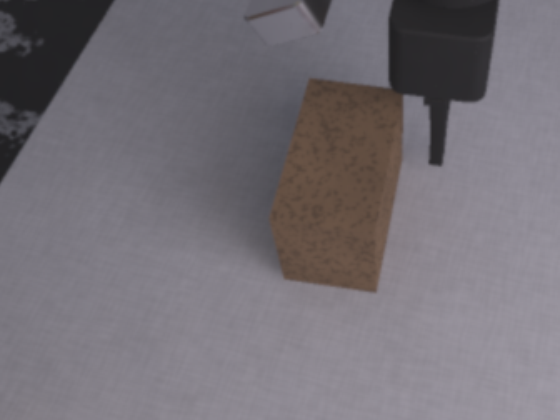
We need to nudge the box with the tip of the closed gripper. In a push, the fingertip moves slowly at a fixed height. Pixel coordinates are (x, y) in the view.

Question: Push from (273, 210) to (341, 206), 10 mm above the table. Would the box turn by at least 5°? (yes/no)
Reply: no
